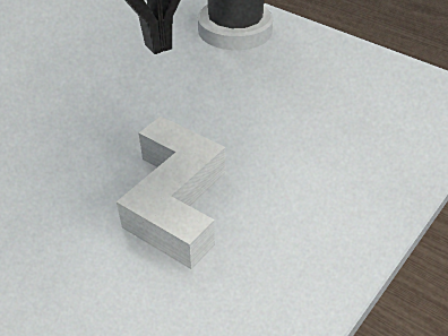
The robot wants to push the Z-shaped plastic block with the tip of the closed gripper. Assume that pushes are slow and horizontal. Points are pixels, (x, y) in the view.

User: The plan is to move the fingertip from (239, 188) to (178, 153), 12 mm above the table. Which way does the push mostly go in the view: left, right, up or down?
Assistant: left

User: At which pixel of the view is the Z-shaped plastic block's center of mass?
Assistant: (174, 186)

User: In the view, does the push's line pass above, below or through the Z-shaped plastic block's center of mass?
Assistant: Above it

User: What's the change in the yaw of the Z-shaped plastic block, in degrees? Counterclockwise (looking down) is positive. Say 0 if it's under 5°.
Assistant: 39
